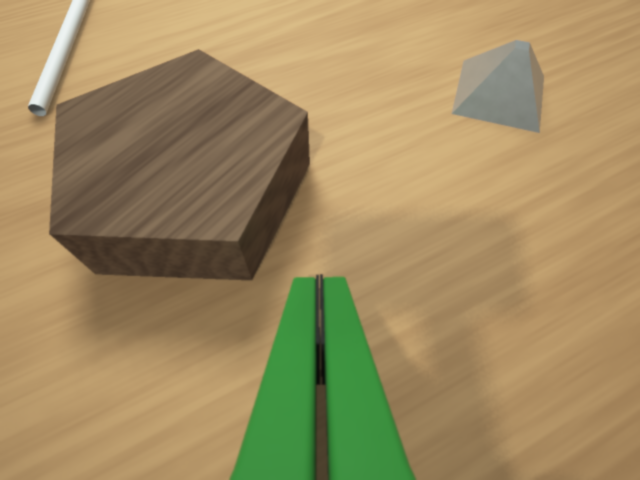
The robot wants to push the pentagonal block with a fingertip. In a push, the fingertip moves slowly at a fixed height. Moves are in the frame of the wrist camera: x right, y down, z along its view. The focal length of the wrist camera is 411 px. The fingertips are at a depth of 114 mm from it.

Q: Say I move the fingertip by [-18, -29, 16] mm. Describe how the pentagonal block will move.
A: It slides, and turns counterclockwise by about 10° (seen from above).

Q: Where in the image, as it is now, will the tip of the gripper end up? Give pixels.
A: [262, 194]

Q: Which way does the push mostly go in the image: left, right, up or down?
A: up
